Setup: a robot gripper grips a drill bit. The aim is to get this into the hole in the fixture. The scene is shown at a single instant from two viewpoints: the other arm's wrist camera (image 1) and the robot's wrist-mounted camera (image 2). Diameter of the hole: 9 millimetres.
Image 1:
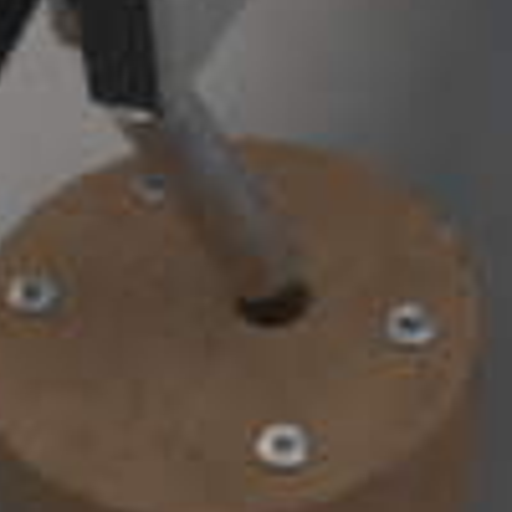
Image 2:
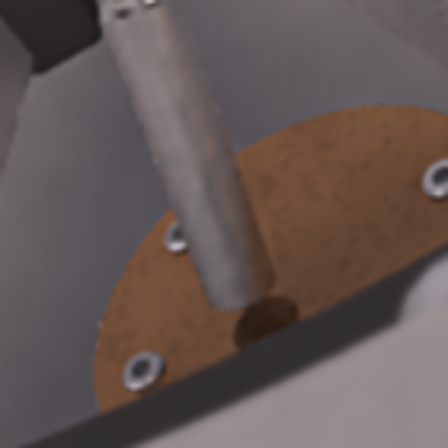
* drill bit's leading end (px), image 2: (243, 293)
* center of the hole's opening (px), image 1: (272, 299)
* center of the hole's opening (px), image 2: (265, 326)
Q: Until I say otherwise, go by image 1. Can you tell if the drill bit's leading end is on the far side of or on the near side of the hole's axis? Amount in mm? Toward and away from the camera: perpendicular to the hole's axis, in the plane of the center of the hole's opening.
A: 1 mm to the near side
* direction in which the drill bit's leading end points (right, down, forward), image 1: [0.28, 0.32, 0.91]
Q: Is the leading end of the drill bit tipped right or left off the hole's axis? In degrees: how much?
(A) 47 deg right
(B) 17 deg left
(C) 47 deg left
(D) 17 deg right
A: D
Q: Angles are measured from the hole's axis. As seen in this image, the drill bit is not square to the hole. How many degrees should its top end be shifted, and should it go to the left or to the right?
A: 17 degrees, to the right
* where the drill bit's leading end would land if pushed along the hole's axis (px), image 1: (268, 305)
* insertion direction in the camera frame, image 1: [0.00, 0.51, 0.86]
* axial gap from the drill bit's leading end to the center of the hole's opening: 6 mm
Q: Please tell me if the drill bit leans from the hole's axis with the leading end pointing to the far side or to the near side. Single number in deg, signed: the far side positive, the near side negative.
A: +10
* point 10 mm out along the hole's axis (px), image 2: (227, 281)
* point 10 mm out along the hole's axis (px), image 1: (268, 239)
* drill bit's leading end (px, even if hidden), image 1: (265, 270)
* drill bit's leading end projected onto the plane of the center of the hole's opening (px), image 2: (265, 319)
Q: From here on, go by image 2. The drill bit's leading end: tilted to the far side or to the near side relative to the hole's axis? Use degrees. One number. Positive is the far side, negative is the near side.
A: -10
